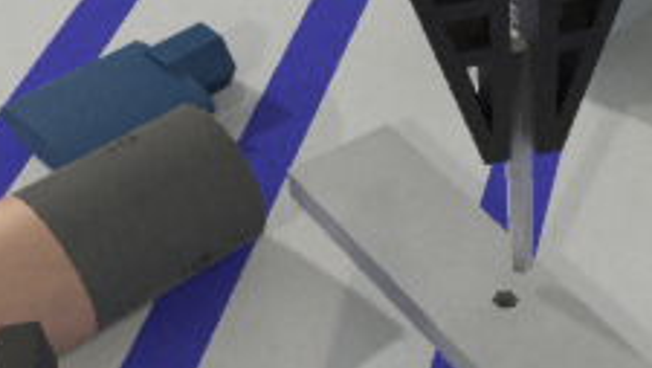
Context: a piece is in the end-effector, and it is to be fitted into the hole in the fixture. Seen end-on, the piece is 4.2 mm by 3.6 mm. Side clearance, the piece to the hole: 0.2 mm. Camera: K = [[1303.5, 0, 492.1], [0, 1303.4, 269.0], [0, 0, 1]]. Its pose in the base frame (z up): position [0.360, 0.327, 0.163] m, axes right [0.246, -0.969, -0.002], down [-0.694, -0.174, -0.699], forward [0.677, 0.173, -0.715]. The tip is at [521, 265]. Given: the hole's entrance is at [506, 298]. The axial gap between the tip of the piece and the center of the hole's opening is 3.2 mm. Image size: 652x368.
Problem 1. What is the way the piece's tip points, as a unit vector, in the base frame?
[0.09, -0.01, -1.00]

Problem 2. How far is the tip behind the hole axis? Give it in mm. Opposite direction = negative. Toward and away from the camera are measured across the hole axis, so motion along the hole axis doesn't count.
4

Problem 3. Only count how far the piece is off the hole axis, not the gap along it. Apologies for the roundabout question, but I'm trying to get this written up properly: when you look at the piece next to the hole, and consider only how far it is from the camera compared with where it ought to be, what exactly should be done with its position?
Move it closer to the camera

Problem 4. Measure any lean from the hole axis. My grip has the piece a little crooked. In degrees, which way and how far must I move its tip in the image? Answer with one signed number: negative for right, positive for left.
2°

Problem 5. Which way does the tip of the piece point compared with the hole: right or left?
Right

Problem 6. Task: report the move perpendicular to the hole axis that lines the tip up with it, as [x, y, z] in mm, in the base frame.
[-4.9, 1.4, 0.0]

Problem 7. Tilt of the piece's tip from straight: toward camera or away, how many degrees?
Away, 5°

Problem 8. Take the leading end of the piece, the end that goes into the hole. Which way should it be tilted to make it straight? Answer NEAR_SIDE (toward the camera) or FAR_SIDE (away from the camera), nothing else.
NEAR_SIDE

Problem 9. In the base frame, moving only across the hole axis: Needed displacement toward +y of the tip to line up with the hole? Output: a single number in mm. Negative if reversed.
1

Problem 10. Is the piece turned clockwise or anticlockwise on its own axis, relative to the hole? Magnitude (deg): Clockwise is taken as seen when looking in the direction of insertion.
Unclear from this view: probably between 47 degrees clockwise and 10 degrees clockwise. I'd look again from closer, or from another side.
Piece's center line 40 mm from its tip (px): [516, 85]
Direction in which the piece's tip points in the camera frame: [0.03, 0.63, 0.77]
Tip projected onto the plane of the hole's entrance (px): [521, 279]
